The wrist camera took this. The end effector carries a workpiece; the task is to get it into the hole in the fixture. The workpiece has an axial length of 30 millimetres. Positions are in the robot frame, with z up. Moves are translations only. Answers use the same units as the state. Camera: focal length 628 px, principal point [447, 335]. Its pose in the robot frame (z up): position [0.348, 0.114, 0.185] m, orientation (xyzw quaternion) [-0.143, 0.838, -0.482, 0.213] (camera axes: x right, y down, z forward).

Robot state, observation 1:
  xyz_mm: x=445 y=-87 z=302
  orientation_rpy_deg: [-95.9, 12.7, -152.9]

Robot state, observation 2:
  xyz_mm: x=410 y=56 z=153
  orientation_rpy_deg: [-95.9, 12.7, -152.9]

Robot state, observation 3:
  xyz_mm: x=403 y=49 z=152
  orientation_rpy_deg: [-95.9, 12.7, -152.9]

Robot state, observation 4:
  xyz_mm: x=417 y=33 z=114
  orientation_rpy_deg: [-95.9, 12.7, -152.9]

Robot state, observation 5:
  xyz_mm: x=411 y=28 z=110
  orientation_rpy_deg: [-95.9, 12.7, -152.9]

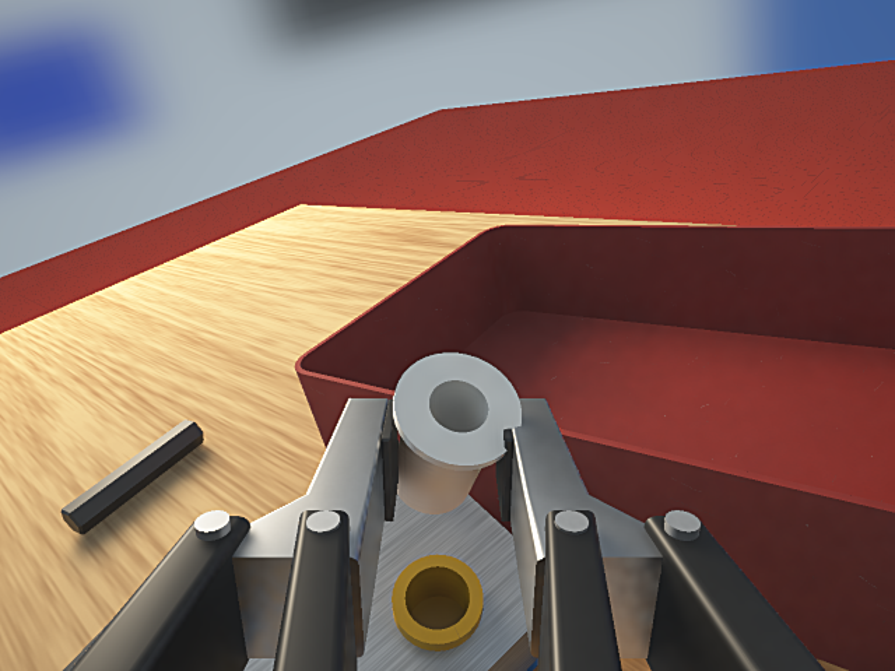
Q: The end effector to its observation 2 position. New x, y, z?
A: x=410 y=56 z=153

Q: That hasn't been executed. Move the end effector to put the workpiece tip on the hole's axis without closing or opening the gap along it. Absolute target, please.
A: x=410 y=28 z=110

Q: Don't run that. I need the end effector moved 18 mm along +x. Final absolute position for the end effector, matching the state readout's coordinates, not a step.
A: x=429 y=28 z=110
